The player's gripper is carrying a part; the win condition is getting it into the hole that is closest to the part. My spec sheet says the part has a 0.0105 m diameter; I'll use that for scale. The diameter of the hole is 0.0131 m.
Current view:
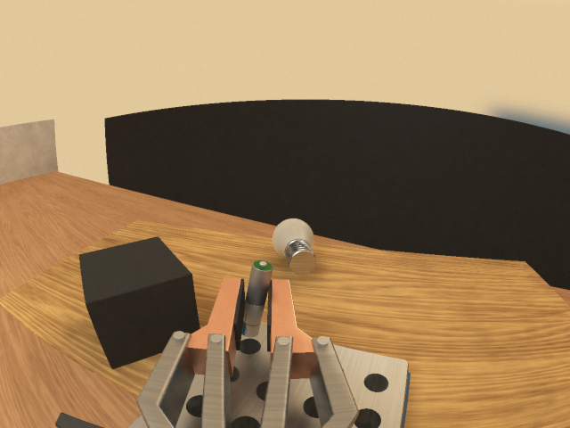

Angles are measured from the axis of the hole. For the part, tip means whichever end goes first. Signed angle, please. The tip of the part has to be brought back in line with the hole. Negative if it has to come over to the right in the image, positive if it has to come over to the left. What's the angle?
-10.4°

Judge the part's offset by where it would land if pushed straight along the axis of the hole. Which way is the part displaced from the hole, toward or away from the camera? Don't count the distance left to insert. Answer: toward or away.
away

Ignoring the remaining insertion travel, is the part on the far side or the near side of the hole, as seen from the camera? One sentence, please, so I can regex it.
It is on the far side.
